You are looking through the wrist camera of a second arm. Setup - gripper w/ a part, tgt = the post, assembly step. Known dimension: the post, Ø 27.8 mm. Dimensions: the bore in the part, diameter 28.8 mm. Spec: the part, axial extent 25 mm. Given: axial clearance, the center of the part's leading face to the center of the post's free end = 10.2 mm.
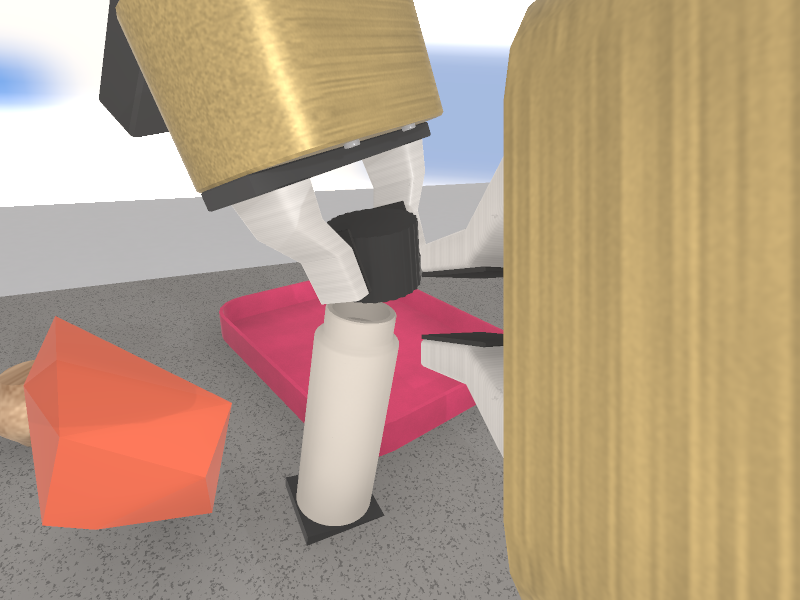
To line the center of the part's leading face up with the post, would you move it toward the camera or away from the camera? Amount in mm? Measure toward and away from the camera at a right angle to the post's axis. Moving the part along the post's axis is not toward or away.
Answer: 4.6 mm toward
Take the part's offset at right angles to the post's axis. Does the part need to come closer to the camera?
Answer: Yes.
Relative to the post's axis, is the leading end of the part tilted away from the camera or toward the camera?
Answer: away
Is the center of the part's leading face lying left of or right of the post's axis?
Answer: right
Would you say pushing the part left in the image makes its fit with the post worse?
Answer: No
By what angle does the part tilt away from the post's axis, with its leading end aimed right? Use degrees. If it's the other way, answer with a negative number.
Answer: 13.5
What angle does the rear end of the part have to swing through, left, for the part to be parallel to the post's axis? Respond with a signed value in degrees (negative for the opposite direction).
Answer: -13.5
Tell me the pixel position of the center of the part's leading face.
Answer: (377, 282)
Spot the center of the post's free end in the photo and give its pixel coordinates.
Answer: (361, 309)
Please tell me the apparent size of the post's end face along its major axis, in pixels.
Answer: 68
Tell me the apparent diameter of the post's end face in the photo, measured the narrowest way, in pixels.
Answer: 26
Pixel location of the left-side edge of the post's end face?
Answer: (327, 303)
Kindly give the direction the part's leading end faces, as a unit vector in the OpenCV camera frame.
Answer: [0.07, 0.88, 0.46]
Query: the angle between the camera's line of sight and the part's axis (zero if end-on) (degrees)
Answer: 64.8
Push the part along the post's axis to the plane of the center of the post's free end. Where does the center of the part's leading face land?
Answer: (373, 306)
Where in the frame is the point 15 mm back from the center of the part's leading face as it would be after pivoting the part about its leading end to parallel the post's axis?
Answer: (383, 246)
